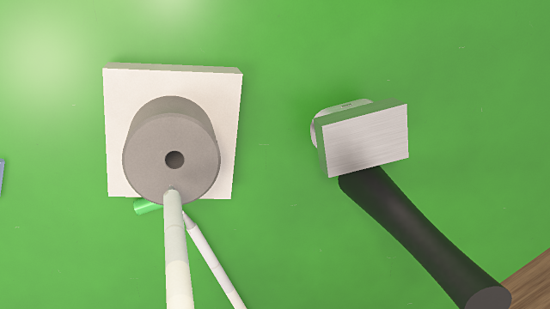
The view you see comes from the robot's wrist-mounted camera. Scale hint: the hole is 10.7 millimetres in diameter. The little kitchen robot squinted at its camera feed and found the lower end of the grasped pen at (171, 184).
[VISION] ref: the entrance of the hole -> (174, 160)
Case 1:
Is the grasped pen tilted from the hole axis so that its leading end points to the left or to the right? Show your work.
Leading end at (171, 184)
50 mm back along its center line: (174, 225)
If it were straight, that would be at (171, 229)
The difference has a component of 3.2 px to the right
At about 2.25 px/mm, that's 3.2 / 2.25 = 1.4 mm
Its tail end leans asin(1.4 / 50) = 2° that way, so its leading end points to the left
=> left

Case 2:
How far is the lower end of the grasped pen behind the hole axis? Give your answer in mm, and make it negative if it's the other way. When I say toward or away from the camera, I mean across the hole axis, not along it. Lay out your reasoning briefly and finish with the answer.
Leading end at (171, 184), hole at (174, 160)
Gap along the axis ≈ 8.8 mm
Pushed straight in, it lands at (171, 178)
Its miss has a component of 18.2 px away from the viewer
Scale that way ≈ 1.67 px/mm
Offset = 18.2 / 1.67 = 10.9 mm
=> 10.9

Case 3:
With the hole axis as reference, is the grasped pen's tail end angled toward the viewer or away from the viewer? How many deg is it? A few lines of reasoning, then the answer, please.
Leading end at (171, 184)
50 mm back along its center line: (174, 225)
If it were straight, that would be at (171, 229)
The difference has a component of 3.6 px toward the viewer
At about 1.97 px/mm, that's 3.6 / 1.97 = 1.8 mm
Its tail end leans asin(1.8 / 50) = 2° that way, so its leading end points away from the viewer
=> toward, 2°

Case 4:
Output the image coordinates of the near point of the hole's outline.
(174, 151)

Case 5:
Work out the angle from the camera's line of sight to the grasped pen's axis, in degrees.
21°

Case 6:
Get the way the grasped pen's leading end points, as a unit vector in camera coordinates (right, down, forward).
[-0.07, -0.42, 0.90]

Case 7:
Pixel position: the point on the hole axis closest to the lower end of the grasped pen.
(174, 166)
